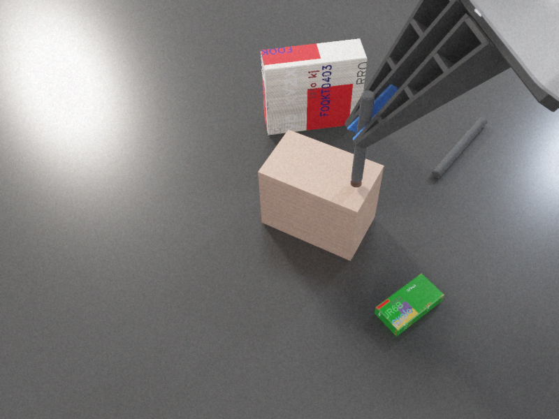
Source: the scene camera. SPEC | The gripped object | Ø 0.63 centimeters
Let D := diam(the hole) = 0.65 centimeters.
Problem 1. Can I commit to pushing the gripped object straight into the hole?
Yes. It's lined up and straight, so guide it straight in.
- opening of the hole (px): [356, 183]
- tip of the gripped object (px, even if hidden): [356, 179]
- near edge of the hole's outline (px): [355, 187]
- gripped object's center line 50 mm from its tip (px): [365, 114]
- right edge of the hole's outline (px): [362, 183]
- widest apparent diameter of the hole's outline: 12 px
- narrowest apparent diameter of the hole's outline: 9 px
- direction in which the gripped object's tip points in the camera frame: [0.02, 0.58, 0.81]
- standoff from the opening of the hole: 0.3 cm
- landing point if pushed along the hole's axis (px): [356, 183]
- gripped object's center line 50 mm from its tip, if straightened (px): [364, 113]
